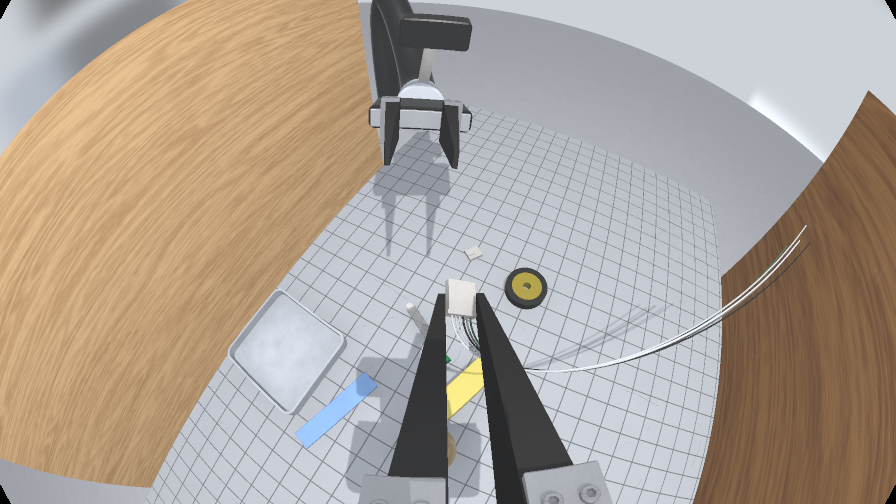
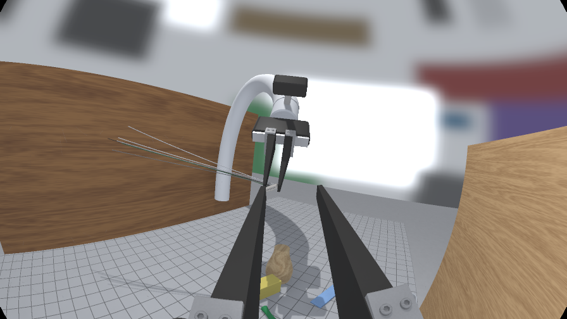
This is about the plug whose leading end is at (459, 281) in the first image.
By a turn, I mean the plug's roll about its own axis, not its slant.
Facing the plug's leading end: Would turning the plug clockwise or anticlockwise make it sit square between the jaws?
Clockwise

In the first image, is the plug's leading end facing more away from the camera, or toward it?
Away

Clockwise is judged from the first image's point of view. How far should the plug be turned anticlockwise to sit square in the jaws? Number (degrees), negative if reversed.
25

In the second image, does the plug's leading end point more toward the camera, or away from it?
Toward

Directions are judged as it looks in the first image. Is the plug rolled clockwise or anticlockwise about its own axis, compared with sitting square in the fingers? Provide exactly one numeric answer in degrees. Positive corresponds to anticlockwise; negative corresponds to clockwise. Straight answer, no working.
-25
